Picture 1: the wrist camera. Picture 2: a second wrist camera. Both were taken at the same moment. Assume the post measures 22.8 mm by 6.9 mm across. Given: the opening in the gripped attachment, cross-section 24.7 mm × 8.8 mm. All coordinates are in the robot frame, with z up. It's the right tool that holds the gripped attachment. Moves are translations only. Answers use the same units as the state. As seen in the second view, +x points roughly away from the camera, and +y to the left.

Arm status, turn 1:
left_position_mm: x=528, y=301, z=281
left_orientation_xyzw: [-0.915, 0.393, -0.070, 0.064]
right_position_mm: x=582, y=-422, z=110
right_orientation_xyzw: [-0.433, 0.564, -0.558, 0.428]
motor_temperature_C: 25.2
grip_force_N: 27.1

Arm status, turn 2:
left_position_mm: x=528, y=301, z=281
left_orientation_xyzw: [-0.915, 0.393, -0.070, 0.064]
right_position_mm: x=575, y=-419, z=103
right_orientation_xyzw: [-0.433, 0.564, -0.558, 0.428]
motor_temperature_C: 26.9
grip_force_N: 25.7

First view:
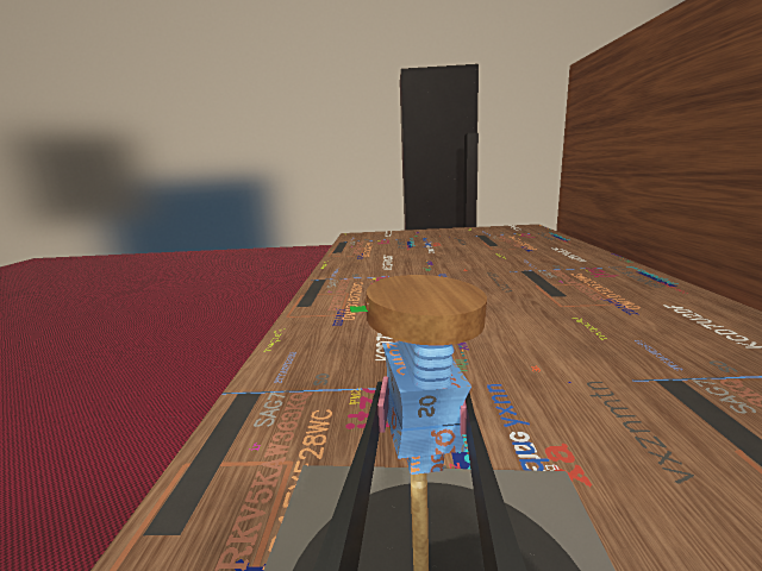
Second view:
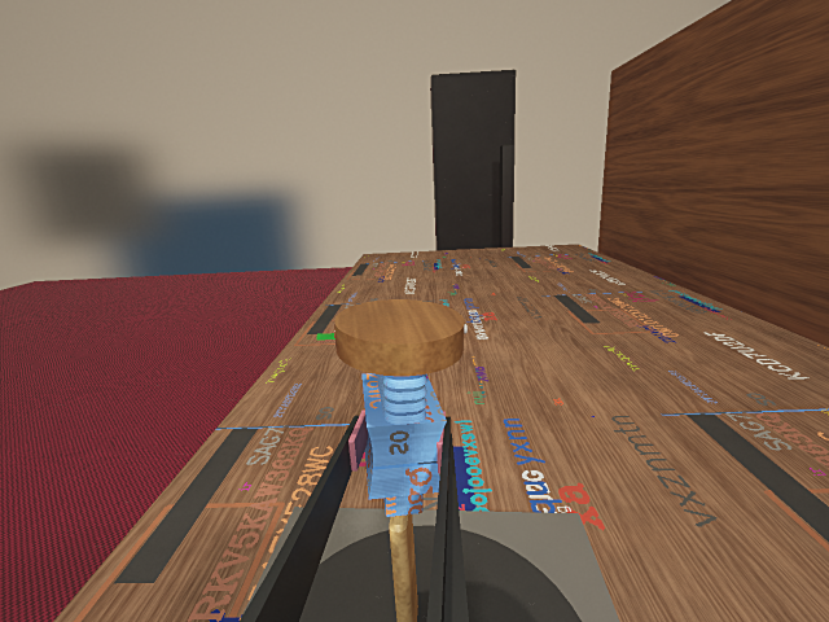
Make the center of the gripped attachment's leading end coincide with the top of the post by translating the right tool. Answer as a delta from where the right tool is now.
x=-2, y=0, z=-7
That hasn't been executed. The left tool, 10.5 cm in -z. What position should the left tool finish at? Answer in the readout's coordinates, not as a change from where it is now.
x=528, y=301, z=176
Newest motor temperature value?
26.9 C
